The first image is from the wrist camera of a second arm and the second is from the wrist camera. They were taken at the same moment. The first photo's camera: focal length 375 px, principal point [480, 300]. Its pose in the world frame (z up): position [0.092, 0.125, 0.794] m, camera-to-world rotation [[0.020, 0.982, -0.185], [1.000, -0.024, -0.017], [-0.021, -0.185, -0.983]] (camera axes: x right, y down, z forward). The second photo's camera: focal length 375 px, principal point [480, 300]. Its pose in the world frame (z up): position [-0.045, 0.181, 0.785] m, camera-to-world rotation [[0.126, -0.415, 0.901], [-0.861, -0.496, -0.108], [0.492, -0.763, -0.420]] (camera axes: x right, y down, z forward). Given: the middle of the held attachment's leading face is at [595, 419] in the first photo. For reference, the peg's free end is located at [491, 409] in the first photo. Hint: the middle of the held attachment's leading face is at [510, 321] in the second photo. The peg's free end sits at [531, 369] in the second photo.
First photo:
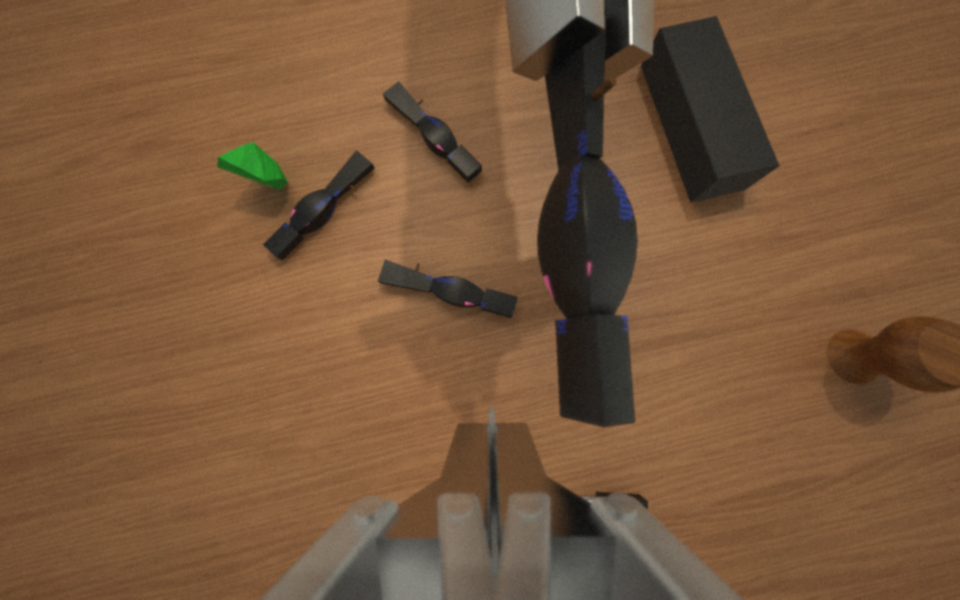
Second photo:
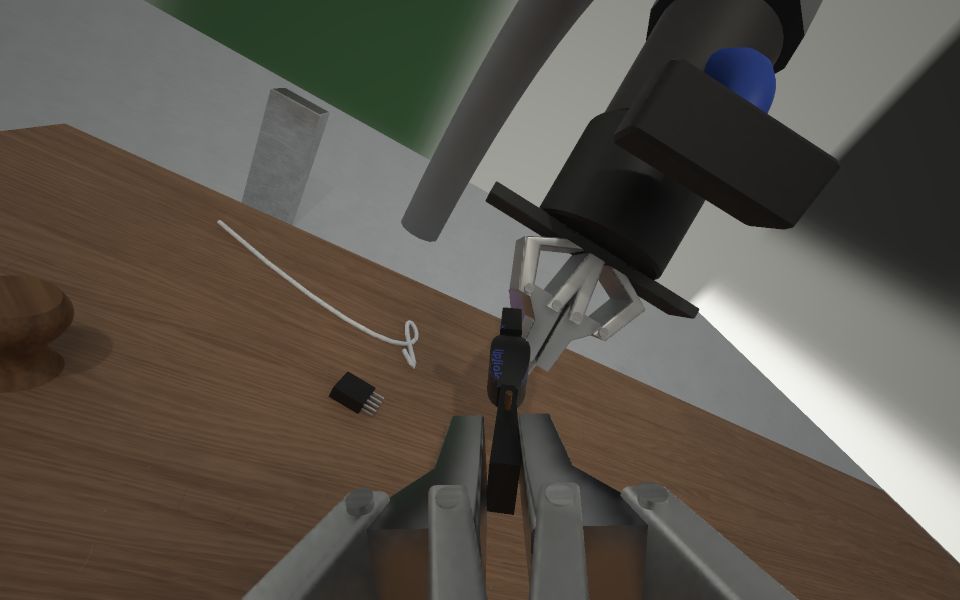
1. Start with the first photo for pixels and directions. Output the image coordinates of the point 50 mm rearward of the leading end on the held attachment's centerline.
[581, 186]
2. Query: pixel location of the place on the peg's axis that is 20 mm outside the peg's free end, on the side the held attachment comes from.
[489, 327]
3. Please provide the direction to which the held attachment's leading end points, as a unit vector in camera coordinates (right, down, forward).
[0.02, 0.99, -0.13]
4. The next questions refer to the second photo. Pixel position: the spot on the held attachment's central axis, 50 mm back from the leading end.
[507, 388]
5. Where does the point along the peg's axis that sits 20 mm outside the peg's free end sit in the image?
[535, 392]
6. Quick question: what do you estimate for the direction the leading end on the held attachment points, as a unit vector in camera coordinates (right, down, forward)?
[0.10, -0.38, 0.92]
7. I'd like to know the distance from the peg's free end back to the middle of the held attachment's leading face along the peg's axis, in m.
0.0014 m
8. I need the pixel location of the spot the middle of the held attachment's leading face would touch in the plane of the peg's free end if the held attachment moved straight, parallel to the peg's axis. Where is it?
[510, 320]
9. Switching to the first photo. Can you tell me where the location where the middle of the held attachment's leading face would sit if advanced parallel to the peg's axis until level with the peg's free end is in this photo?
[596, 427]
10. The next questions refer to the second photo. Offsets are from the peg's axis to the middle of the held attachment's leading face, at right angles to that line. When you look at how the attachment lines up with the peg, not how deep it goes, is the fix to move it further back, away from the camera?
Yes
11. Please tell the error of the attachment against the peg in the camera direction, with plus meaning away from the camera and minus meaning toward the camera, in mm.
-25.4 mm
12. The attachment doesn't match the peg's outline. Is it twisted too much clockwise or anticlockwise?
anticlockwise
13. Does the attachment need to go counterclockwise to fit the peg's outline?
No
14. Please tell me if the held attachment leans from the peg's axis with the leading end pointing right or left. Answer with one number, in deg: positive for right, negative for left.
4
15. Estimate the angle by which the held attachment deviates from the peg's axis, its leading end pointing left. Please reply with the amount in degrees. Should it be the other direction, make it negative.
-4
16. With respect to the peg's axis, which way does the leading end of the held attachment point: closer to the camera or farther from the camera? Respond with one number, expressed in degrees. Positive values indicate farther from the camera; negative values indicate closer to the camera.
-5
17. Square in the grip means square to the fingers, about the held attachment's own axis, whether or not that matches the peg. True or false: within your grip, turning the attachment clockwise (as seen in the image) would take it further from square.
True
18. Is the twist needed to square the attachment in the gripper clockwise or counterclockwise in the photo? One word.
counterclockwise
